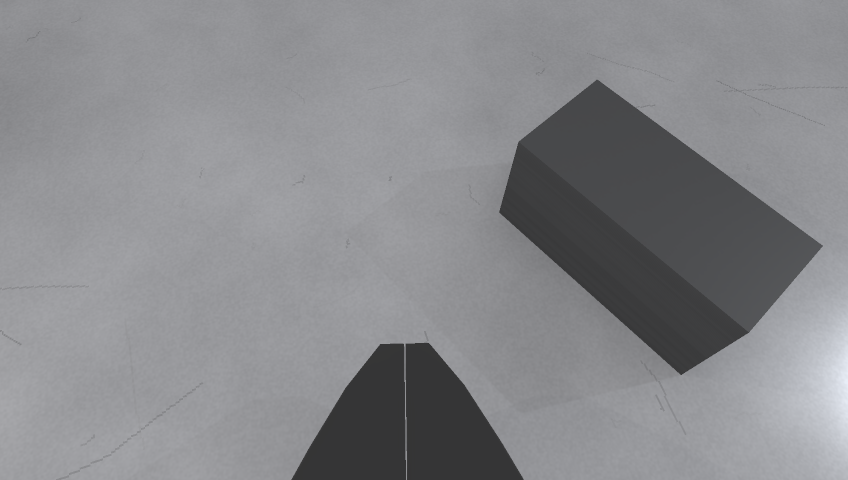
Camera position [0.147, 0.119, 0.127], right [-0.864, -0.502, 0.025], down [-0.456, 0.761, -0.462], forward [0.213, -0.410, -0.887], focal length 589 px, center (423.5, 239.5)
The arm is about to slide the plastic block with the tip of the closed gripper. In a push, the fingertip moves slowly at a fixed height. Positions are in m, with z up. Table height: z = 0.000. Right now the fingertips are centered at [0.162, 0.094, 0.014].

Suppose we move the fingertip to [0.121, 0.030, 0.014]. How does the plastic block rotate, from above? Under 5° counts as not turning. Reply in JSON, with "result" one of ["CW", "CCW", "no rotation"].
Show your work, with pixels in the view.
The push goes from [405, 376] to [712, 221].
In the view, it goes mostly right.
The center of mass is at [639, 226].
The push's line passes below the center of mass.
Pushing right, below the center of mass, turns it counterclockwise.
Answer: {"result": "CCW"}
